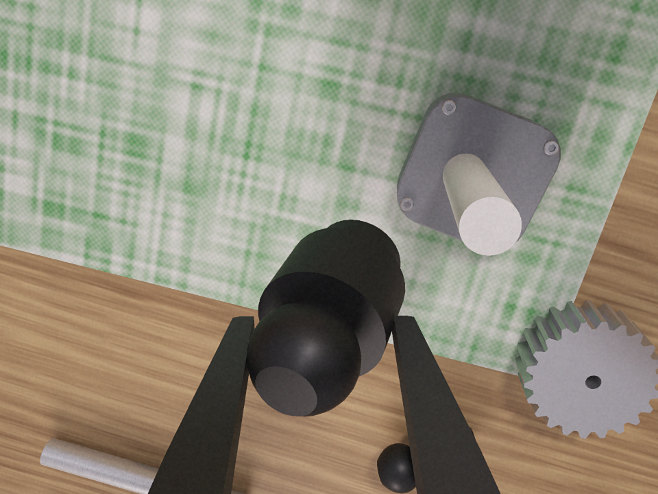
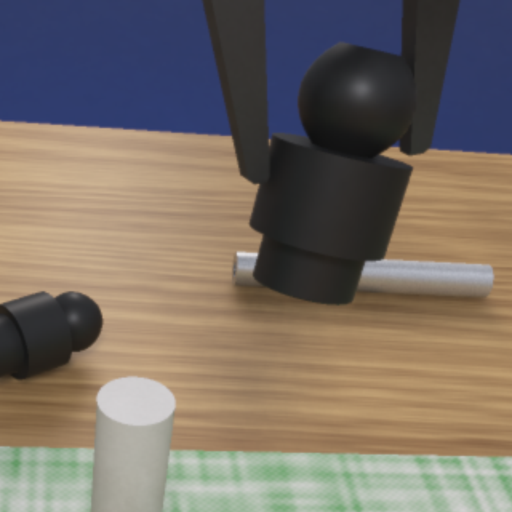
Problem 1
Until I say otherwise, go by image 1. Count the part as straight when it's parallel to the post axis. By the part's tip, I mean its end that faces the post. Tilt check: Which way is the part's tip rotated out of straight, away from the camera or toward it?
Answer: The tip is rotated 11° toward the camera.
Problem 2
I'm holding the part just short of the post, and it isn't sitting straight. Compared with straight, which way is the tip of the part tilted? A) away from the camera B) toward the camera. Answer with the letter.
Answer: B
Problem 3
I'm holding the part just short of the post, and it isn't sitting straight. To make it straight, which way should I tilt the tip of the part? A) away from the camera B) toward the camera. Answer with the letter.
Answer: A
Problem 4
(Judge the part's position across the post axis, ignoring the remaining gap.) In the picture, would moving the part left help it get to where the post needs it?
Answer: No
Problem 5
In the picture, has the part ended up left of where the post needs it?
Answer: Yes
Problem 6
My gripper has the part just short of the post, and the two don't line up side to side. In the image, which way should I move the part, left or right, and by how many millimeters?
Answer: Right, 31 mm
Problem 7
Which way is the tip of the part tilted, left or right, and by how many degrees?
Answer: Right, 14 degrees
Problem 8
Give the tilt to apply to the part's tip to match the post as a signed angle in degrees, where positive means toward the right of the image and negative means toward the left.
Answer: -14°
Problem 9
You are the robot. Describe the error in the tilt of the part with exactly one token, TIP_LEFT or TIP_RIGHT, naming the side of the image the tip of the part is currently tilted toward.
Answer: TIP_RIGHT
